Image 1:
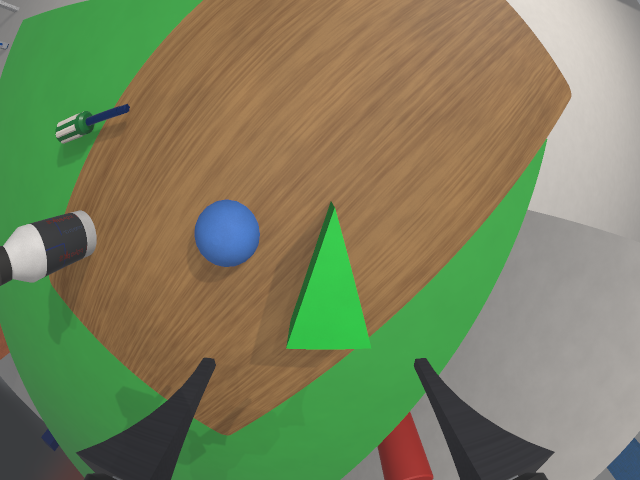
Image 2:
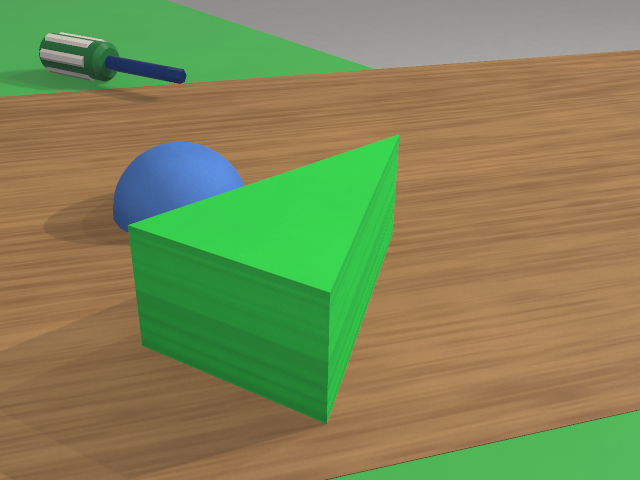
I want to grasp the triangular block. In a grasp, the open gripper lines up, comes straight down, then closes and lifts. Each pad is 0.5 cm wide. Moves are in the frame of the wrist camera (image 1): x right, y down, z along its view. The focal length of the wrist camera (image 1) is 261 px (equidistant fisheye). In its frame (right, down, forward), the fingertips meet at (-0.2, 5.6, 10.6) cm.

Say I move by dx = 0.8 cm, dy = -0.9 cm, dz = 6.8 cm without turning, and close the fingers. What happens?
The fingers miss it, and close on air.
